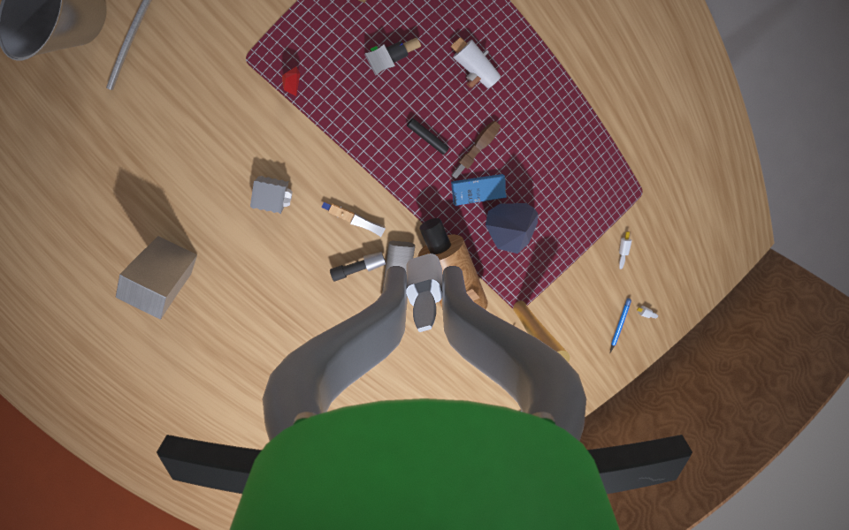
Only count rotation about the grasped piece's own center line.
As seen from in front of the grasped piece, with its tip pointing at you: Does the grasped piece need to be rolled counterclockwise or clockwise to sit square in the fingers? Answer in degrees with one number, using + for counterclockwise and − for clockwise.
18

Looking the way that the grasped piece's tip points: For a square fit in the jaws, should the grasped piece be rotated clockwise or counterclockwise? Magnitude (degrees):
clockwise, 18°

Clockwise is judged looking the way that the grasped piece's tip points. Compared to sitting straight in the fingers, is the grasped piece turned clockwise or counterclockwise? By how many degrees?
counterclockwise, 18°
